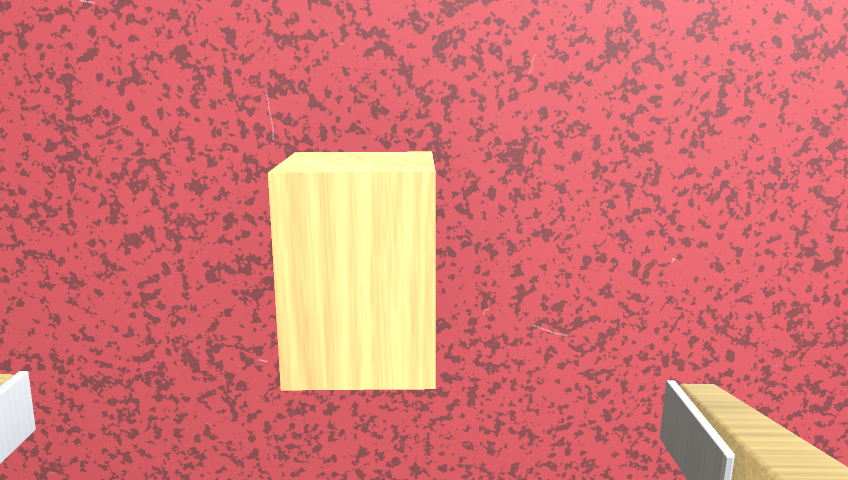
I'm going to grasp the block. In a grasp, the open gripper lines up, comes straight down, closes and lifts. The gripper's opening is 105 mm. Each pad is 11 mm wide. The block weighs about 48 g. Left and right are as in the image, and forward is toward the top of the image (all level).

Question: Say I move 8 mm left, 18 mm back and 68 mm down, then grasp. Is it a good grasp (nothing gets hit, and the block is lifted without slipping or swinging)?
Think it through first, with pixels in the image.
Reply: Open fingertips: [149, 343] and [541, 349]
Their height above the table: 24 mm
Way in: clear.
The fingers overlap it by 14 mm from their tips.
Width at the pads: 38 mm
Once gripped, the pads press on it head-on.
Weight: about 48 g
Center of mass: [361, 263], 22 mm horizontally from the middle of where it's gripped
The pads can hold that.
Answer: Yes

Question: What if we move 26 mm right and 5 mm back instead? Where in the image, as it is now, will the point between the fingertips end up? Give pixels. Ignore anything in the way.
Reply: [506, 428]

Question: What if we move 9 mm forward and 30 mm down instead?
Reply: [362, 297]
